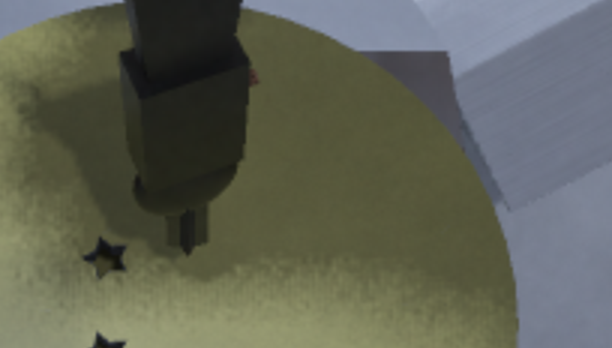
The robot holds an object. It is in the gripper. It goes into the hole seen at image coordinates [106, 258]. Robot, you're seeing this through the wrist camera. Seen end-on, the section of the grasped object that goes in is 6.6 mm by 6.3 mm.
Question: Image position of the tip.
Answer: (187, 239)
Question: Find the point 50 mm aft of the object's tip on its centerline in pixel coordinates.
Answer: (184, 56)
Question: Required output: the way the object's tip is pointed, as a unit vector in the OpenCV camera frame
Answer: [0.00, 0.50, 0.86]
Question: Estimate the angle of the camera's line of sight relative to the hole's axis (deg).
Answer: 24°
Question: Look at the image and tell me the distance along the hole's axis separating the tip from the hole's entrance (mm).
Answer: 13.4 mm
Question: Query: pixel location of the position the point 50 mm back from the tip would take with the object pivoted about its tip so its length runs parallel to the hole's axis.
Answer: (193, 68)
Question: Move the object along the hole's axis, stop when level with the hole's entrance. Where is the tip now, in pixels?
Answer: (185, 271)
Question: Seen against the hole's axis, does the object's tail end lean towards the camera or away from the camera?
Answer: Away
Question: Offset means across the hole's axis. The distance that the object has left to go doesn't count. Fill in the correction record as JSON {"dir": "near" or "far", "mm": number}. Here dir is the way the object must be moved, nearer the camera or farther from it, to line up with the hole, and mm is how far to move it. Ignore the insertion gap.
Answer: {"dir": "far", "mm": 3.3}
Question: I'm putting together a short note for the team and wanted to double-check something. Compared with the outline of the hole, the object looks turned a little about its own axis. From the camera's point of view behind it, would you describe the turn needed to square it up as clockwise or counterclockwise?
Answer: Clockwise
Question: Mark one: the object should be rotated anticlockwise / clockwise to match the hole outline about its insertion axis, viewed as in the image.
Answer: clockwise
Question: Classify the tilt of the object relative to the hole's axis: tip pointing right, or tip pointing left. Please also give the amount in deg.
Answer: Right, 1°
